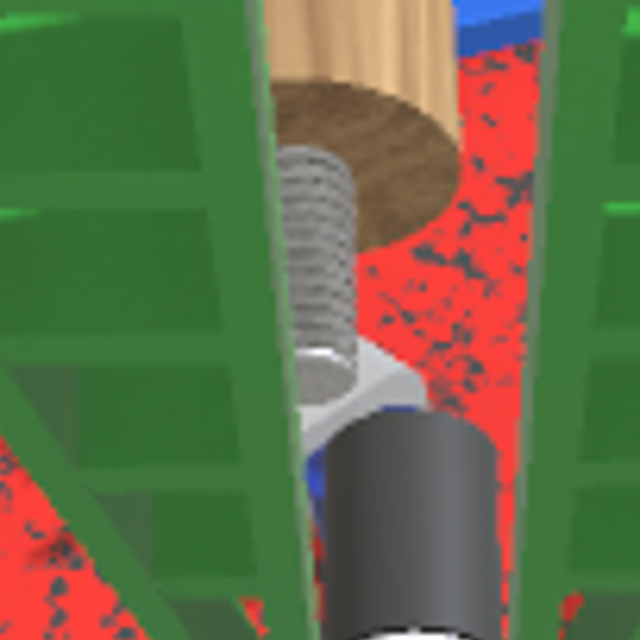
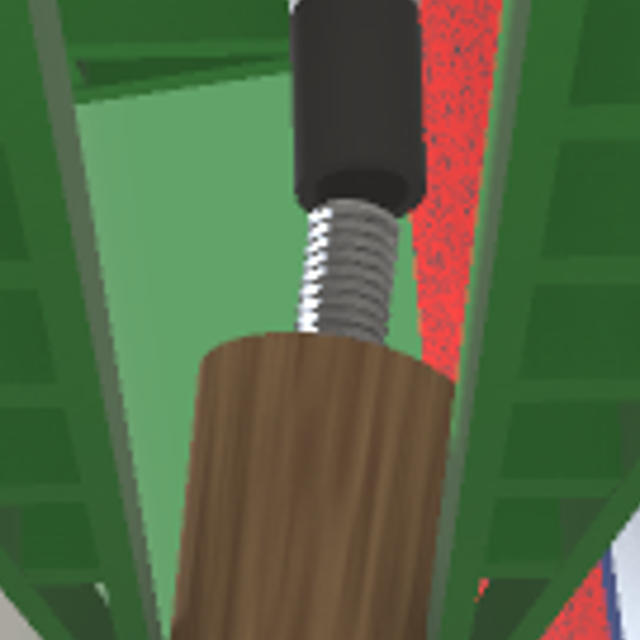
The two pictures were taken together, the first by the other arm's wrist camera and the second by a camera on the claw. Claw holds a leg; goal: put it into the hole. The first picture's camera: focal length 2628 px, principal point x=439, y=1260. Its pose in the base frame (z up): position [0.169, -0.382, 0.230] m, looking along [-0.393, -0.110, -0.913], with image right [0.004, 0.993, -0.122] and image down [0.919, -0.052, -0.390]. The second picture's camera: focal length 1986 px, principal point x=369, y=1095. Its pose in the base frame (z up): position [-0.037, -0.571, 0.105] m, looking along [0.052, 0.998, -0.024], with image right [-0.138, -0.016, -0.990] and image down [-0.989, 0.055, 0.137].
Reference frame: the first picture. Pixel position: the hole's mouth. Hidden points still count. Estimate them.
x=410, y=461
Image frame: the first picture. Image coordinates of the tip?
x=300, y=382
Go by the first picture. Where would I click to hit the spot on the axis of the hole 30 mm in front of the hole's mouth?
x=404, y=87
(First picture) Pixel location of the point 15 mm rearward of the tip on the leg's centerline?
x=296, y=171
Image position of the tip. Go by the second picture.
x=355, y=221
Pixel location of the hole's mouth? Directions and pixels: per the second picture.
x=361, y=193
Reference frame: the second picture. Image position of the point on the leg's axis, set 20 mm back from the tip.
x=324, y=453
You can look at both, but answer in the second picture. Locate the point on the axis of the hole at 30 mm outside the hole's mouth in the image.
x=373, y=527
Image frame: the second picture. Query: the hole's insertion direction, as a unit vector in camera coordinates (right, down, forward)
[-0.04, -1.00, 0.05]
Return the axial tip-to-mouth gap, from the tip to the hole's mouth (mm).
6
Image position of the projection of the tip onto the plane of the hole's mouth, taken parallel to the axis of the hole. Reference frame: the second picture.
x=352, y=149
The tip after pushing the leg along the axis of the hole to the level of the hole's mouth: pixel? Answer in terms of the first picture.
x=300, y=463
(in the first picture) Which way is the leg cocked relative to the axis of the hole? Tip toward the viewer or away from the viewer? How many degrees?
10° away
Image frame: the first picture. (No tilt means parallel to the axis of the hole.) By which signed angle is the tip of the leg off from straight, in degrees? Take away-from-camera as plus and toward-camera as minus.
+10°
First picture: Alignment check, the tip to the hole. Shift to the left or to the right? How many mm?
7 mm right
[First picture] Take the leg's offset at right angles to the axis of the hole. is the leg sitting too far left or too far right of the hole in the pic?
too far left
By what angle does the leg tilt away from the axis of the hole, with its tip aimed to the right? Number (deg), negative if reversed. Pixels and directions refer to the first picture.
1
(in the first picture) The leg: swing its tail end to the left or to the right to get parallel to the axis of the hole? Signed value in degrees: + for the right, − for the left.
1
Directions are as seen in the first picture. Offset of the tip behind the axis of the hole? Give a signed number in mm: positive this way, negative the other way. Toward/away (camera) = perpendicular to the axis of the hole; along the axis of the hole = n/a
0
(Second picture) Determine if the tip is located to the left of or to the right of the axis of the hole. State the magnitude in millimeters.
1 mm left
